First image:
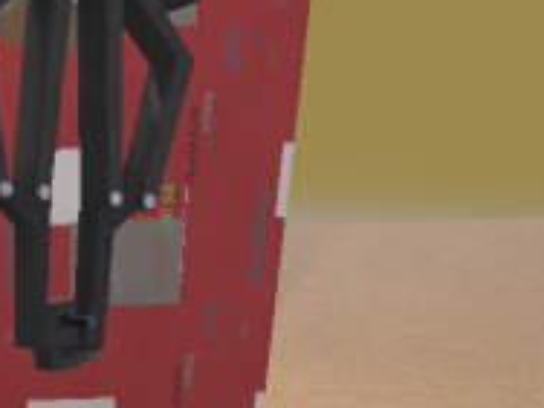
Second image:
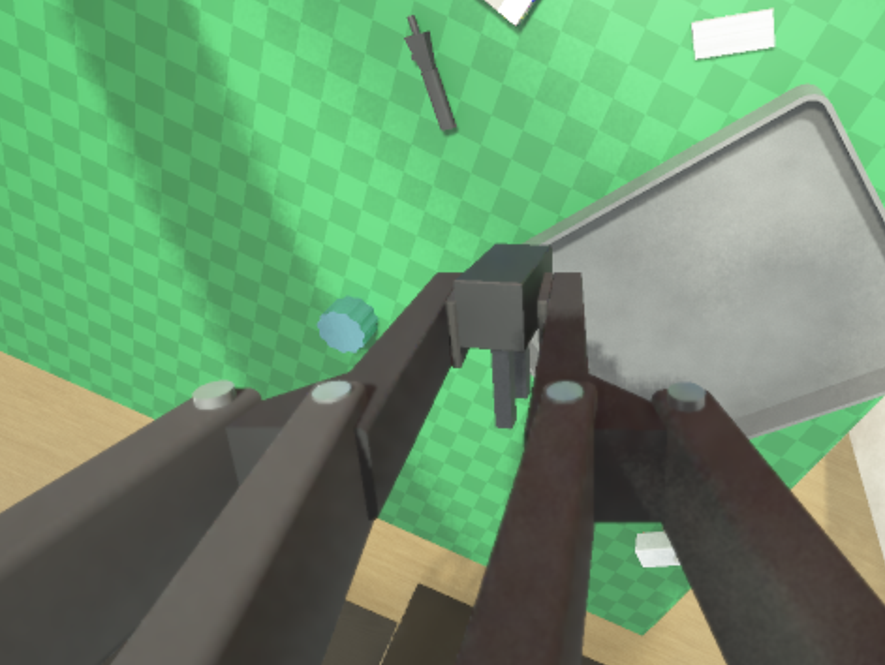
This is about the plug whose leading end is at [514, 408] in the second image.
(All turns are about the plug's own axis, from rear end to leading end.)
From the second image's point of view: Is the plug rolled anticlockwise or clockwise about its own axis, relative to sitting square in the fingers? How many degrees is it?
9 degrees clockwise
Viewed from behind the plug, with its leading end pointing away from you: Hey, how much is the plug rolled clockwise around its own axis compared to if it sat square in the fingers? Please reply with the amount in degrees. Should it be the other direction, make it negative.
9
